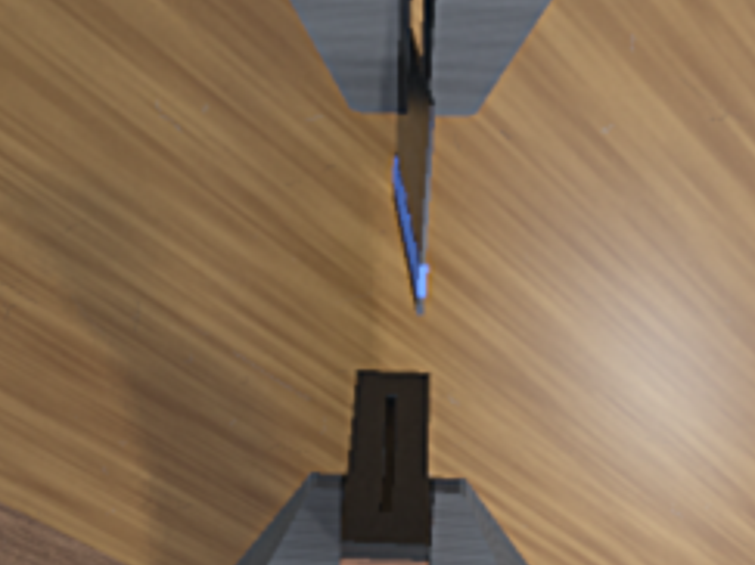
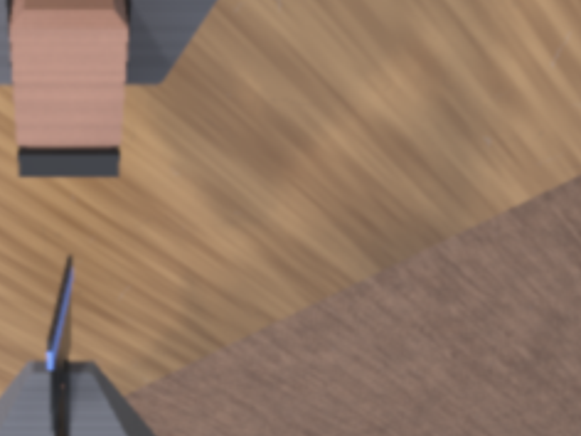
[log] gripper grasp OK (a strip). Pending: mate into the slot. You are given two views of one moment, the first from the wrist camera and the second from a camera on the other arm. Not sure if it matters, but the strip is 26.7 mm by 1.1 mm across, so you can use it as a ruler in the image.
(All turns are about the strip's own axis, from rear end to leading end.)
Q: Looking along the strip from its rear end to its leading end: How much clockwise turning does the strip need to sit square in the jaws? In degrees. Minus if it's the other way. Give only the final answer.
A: 10
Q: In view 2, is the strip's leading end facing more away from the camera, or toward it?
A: toward
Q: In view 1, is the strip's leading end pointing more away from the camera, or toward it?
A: away
